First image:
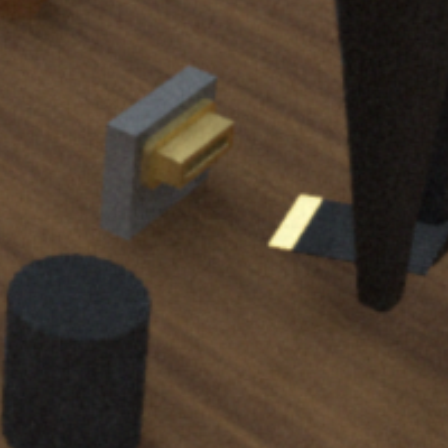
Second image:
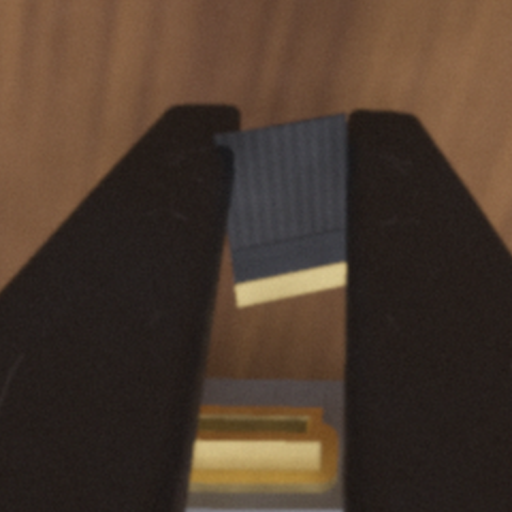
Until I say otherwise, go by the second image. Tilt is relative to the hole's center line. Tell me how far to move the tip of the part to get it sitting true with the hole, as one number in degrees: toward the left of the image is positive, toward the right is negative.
3°

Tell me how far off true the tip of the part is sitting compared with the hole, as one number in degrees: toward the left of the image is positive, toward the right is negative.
-3°

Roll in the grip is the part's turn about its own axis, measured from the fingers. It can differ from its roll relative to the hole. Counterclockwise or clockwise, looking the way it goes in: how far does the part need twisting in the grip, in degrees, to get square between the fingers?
clockwise, 14 degrees

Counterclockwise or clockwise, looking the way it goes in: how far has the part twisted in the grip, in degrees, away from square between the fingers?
counterclockwise, 14 degrees

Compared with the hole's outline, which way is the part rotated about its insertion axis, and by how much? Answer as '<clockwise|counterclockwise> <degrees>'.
counterclockwise 14

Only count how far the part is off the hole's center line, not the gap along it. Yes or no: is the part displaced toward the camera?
No

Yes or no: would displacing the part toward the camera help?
Yes

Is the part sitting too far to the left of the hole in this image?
No

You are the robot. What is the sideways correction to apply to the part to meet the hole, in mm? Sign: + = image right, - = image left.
-5.4 mm

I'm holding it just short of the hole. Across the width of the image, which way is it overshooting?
To the right.

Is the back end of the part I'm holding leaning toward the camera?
Yes.
